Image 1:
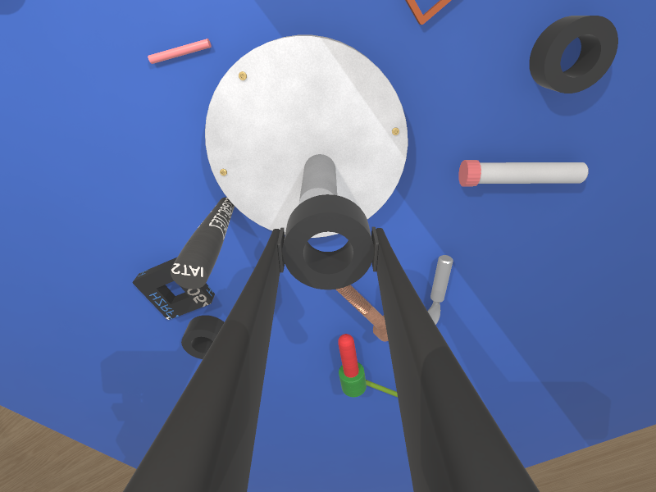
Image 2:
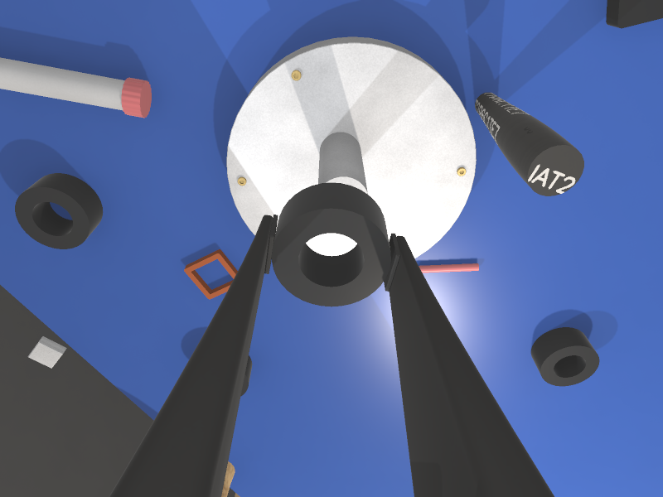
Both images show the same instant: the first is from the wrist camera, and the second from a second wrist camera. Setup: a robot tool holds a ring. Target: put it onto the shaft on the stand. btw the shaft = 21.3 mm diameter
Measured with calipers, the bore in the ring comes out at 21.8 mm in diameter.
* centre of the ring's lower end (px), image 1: (327, 232)
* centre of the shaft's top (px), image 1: (318, 206)
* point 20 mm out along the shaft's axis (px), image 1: (317, 223)
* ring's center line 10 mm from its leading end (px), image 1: (328, 243)
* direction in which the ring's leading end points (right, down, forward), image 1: [-0.01, -0.52, 0.85]
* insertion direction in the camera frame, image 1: [0.00, -0.54, 0.84]
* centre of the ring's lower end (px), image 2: (331, 231)
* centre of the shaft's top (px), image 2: (342, 200)
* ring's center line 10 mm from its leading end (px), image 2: (331, 246)
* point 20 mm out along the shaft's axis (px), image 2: (344, 223)
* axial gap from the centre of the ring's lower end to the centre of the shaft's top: 27.9 mm
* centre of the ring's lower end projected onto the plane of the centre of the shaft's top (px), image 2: (331, 197)
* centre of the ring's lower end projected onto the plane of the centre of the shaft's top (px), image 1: (327, 206)
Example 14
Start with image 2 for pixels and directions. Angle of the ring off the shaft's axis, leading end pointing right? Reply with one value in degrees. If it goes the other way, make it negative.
0.7
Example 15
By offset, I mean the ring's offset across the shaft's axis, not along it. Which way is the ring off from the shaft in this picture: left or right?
left
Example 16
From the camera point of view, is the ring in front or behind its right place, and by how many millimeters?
In front, 1.5 mm
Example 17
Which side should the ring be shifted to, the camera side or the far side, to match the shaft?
The far side, 1.5 mm.
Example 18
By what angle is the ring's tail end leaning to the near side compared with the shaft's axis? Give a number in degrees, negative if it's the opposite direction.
-1.0
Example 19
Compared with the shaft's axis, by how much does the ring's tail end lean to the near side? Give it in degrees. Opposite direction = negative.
-1.0
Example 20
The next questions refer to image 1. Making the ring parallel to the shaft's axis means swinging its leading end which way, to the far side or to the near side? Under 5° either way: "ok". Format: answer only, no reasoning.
ok
